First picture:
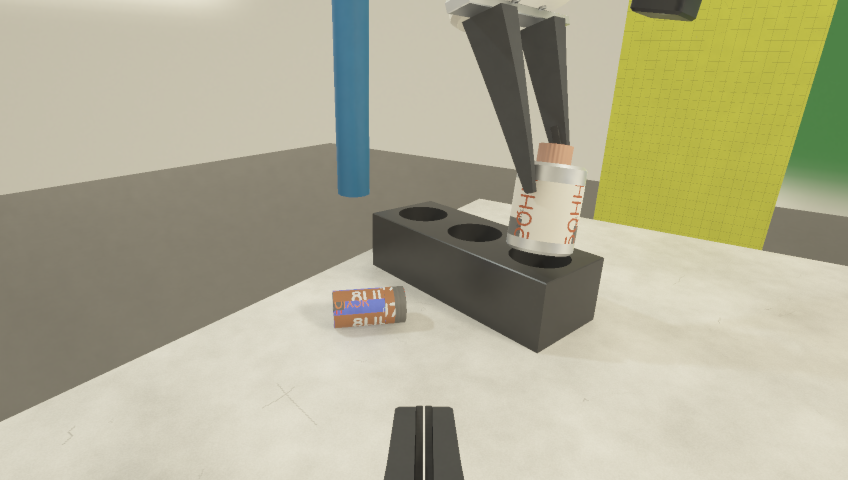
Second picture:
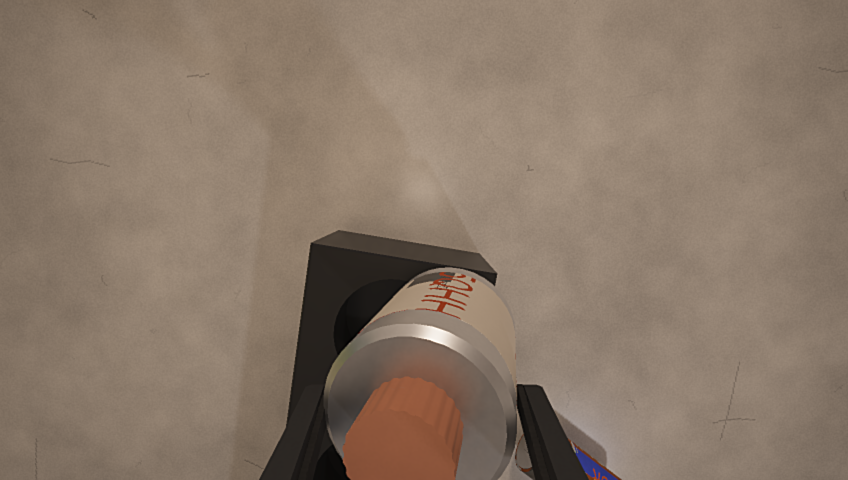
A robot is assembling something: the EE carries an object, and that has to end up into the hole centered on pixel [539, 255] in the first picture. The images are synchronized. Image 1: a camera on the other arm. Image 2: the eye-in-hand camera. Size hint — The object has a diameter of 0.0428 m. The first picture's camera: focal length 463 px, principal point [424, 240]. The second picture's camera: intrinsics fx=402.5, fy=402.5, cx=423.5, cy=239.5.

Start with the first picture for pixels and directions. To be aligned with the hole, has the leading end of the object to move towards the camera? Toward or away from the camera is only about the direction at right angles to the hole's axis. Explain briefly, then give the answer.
The first picture: leading end at [538, 249], hole at [539, 255]
The second picture: leading end at [451, 327], hole at [391, 335]
Let g be the gap along the axis, d the offset away from the first picture's camera, and s the offset to the right in the first picture
s ≈ -1.3 mm
In the first picture it looks 3.9 mm out along the axis: 0.93 g + 0.36 d = 3.9
In the second picture it looks 19.4 mm across the axis (right is positive): -0.81 d - 0.59 s = 19.4
Solving: g = 13.1 mm, d = -23.0 mm
Final answer: no
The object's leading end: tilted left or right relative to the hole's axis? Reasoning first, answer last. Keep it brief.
Leading end at [538, 249]
50 mm back along its center line: [551, 172]
If it were straight, that would be at [547, 173]
The difference has a component of 3.7 px right
At about 1.65 px/mm, that's 3.7 / 1.65 = 2.2 mm
Its rear end leans asin(2.2 / 50) = 3° that way, so its leading end points left
Final answer: left
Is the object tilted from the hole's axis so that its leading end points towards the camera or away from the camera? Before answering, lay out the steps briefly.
If it were straight, the object would be seen about 70° from end-on
It's seen about 82° from end-on
Its rear end leans 82 - 70 = 12° away from the camera, so its leading end points towards the camera
Final answer: towards
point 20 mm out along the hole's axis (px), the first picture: [543, 229]
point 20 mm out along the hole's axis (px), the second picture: [386, 357]
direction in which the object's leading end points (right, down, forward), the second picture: [0.21, -0.16, 0.96]
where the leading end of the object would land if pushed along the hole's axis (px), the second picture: [448, 315]
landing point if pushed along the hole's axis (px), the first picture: [536, 268]
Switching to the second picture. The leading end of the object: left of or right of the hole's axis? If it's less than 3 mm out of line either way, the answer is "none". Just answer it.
right
